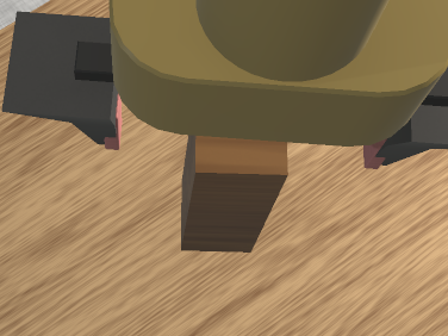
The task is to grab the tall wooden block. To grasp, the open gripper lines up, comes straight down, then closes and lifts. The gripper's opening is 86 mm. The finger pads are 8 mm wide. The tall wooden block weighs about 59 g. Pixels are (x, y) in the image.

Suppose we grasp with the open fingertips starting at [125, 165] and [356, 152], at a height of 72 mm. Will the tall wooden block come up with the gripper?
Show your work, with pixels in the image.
Way in: clear.
The fingers overlap it by 25 mm from their tips.
Width at the pads: 32 mm
Once gripped, the pads press on it head-on.
Weight: about 59 g
Center of mass: [226, 178], 1 mm horizontally from the middle of where it's gripped
The pads can hold that.
Answer: Yes.
